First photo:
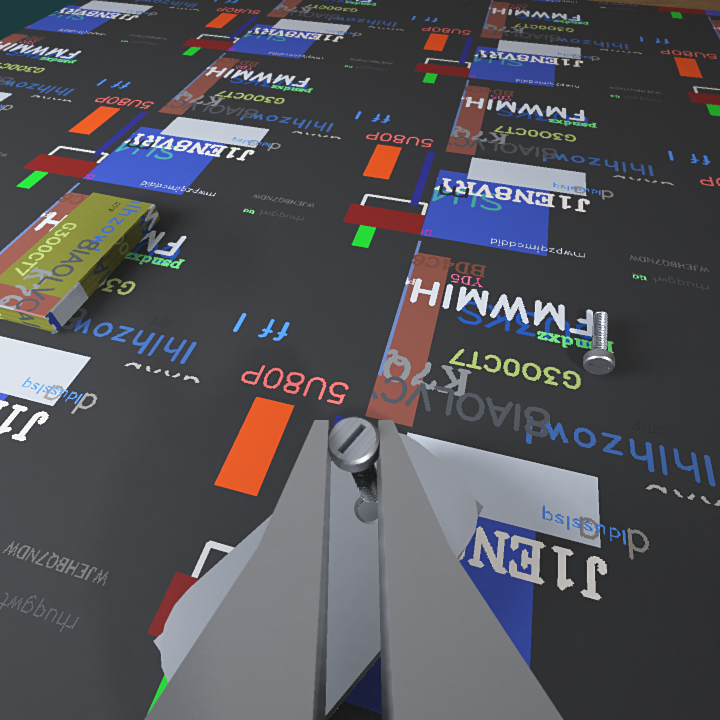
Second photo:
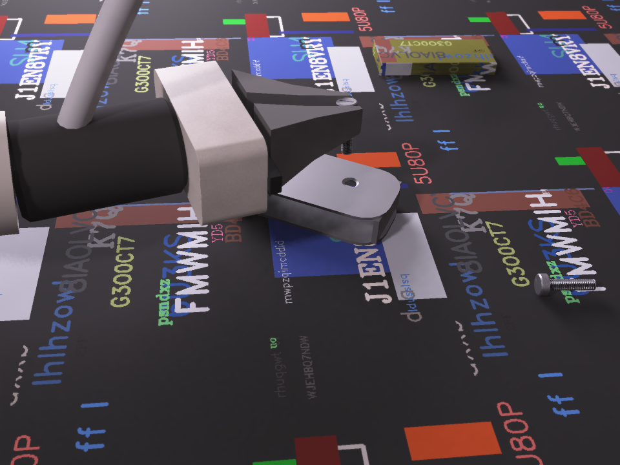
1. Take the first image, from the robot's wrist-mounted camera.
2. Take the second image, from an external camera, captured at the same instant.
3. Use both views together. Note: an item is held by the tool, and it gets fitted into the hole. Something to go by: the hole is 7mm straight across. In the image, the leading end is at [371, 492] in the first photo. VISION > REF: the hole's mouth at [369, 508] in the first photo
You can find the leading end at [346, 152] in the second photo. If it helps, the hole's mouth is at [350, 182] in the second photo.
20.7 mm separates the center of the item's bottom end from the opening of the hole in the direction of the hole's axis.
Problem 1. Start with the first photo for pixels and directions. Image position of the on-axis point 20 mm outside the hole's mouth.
[371, 479]
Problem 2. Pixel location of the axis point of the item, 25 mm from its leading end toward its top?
[355, 448]
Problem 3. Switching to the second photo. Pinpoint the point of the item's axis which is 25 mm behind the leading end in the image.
[346, 109]
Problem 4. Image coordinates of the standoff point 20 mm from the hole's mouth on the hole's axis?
[353, 152]
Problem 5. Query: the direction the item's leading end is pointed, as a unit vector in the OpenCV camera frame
[0.03, 0.85, 0.53]
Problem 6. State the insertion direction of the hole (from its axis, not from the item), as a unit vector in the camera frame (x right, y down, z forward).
[-0.04, 0.76, 0.65]
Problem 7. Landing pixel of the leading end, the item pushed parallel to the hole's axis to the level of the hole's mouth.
[344, 183]
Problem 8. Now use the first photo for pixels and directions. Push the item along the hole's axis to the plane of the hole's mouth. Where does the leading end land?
[369, 521]
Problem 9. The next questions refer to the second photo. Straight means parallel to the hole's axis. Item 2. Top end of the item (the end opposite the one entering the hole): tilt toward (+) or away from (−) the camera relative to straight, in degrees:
-8°
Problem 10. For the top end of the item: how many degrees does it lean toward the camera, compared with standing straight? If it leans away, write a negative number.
-8°
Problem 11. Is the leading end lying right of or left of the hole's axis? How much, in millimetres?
Left, 3.4 mm
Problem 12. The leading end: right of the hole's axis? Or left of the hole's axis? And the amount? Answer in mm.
Left, 3.4 mm
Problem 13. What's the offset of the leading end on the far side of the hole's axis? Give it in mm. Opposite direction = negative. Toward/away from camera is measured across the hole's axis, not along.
-1.6
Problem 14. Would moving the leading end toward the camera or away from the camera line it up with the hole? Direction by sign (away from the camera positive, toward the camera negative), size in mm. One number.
1.6
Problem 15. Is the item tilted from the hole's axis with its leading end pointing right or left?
Right
